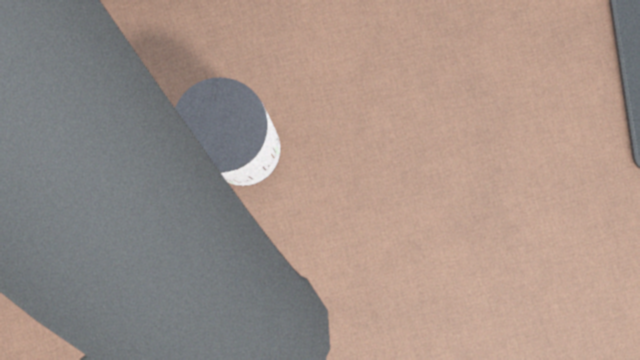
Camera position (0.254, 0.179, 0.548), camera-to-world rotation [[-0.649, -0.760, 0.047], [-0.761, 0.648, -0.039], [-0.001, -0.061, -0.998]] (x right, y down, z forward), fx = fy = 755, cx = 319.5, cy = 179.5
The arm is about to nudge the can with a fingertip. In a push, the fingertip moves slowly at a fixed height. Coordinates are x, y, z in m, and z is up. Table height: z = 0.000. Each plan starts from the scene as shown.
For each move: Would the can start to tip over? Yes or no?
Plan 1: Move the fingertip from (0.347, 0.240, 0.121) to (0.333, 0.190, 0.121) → Yes
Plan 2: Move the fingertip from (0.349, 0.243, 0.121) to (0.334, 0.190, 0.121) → Yes
